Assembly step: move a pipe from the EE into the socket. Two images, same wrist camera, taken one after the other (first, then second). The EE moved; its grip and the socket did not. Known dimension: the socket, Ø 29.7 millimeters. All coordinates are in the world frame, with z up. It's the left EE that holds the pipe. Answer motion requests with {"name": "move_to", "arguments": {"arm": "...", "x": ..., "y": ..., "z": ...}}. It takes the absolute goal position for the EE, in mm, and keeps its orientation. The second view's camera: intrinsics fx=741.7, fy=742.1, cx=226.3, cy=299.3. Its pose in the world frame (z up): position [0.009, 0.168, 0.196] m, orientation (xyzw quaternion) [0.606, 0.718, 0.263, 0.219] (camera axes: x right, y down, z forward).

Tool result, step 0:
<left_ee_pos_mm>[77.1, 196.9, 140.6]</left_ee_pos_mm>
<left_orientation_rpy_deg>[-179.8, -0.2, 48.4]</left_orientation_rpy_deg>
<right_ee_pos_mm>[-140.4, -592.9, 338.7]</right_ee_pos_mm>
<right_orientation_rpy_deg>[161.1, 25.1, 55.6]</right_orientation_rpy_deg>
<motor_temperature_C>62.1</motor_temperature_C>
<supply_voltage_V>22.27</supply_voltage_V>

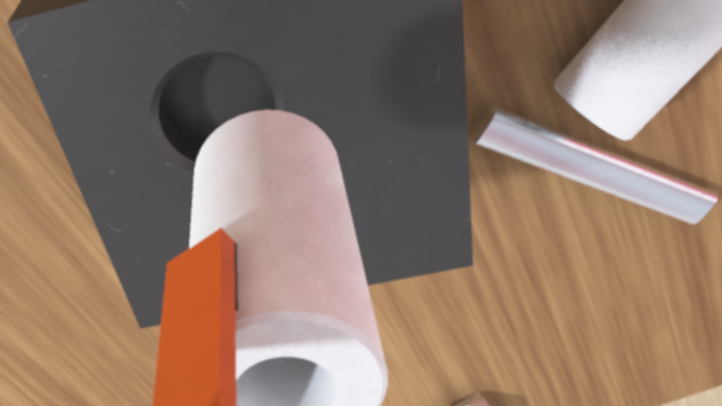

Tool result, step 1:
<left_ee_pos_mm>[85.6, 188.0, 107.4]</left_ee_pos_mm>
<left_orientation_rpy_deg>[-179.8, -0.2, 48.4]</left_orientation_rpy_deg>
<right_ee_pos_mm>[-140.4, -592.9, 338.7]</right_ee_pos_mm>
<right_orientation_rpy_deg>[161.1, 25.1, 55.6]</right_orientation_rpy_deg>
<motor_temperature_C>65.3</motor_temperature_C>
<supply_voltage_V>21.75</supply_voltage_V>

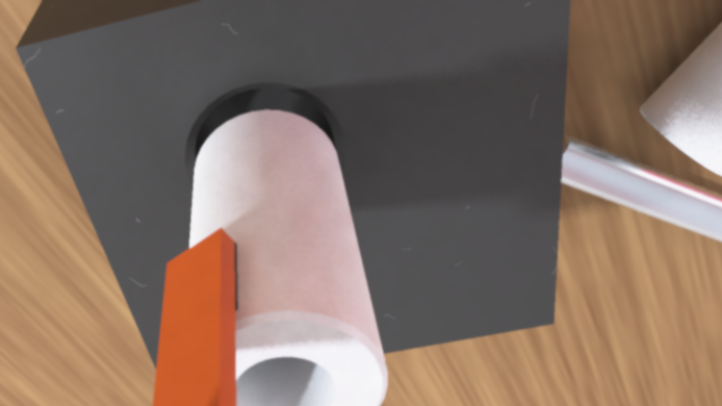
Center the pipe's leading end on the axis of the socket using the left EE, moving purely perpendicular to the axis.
{"name": "move_to", "arguments": {"arm": "left", "x": 85.7, "y": 188.0, "z": 107.4}}
